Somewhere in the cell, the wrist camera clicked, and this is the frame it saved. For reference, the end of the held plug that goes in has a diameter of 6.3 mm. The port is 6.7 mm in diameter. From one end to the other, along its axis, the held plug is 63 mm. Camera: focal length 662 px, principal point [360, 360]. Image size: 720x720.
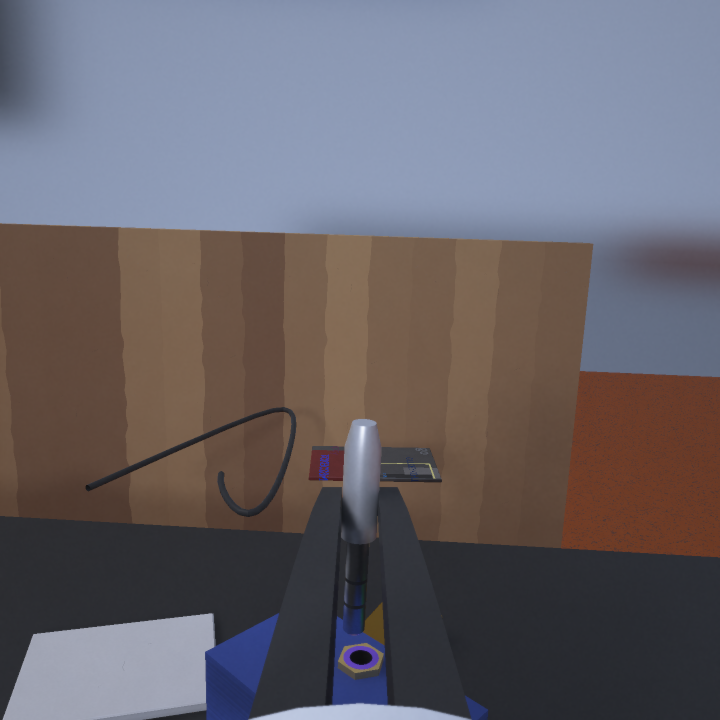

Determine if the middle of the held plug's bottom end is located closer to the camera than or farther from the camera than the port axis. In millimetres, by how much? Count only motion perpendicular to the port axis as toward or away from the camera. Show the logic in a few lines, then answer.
Bottom at [353, 630], port at [361, 657]
Gap along the axis ≈ 9.5 mm
Pushed straight in, it lands at [352, 659]
Its miss has a component of 2.5 px closer to the camera
Scale that way ≈ 2.25 px/mm
Offset = 2.5 / 2.25 = 1.1 mm
=> 1.1 mm closer
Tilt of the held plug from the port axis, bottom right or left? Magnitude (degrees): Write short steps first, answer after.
Bottom at [353, 630]
50 mm back along its center line: [362, 468]
If it were straight, that would be at [358, 468]
The difference has a component of 3.2 px right
At about 3.67 px/mm, that's 3.2 / 3.67 = 0.9 mm
Its upper end leans asin(0.9 / 50) = 1° that way, so its bottom points left
=> 1° left
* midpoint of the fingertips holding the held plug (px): [360, 499]
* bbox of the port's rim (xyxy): [349, 650, 372, 665]
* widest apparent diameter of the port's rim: 23 px
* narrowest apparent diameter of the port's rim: 15 px
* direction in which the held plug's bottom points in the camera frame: [-0.05, 0.98, 0.22]
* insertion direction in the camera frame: [-0.03, 0.98, 0.22]
